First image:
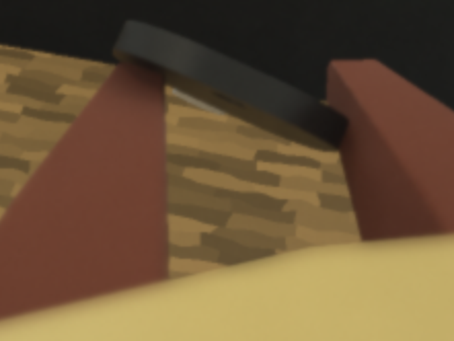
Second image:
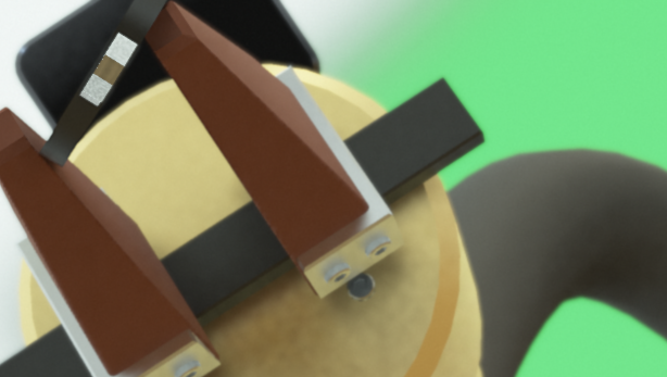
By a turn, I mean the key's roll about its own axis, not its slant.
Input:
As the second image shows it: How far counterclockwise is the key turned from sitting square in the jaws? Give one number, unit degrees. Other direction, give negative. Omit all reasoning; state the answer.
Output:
25
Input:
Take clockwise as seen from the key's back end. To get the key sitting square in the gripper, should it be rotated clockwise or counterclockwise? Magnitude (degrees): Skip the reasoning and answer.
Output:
counterclockwise, 25 deg
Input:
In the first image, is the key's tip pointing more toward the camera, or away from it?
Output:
away
